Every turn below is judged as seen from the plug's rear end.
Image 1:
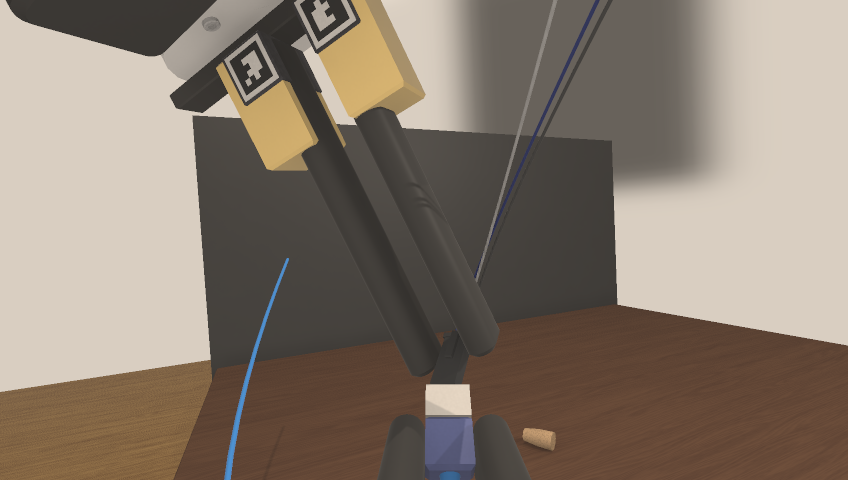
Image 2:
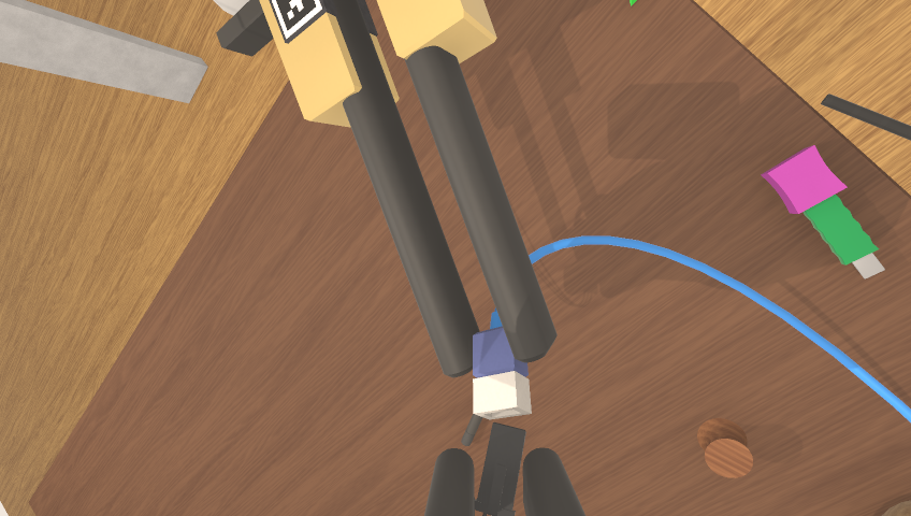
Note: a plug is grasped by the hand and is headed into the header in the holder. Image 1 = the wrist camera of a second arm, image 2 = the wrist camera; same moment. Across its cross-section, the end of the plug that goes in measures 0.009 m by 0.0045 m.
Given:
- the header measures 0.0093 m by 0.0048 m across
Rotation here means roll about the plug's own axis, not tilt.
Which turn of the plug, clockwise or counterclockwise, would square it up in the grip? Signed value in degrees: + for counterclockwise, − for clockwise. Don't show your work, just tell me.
-7
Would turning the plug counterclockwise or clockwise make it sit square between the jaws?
clockwise
